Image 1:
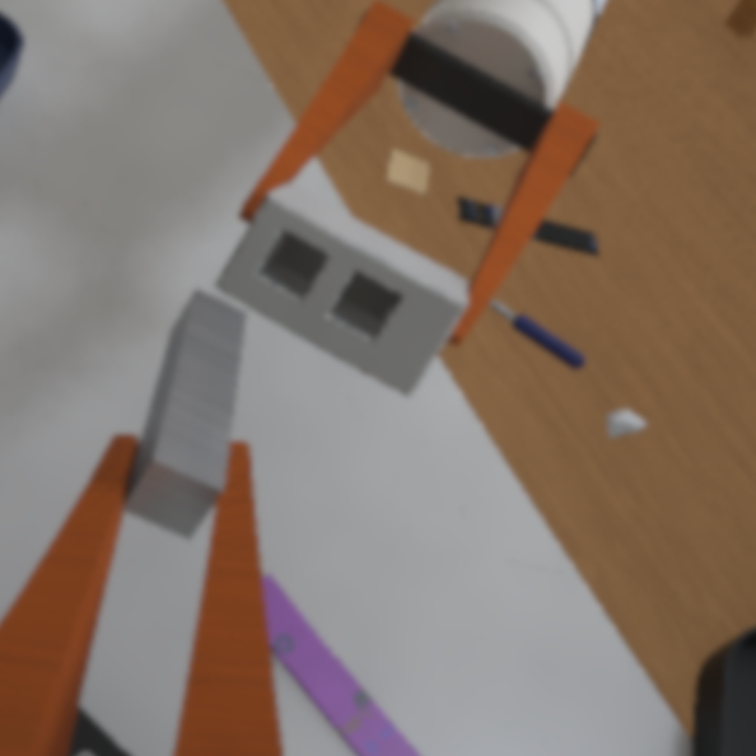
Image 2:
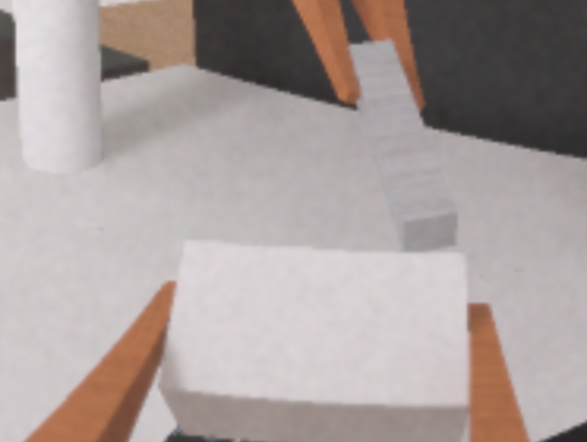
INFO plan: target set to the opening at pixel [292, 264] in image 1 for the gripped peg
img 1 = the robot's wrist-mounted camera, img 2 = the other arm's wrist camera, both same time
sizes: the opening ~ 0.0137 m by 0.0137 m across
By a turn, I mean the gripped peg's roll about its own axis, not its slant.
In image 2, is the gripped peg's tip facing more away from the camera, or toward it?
toward
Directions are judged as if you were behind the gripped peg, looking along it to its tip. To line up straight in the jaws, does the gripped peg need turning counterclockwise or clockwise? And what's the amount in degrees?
counterclockwise, 27°
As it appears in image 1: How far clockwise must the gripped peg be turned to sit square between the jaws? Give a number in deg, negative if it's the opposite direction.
-27
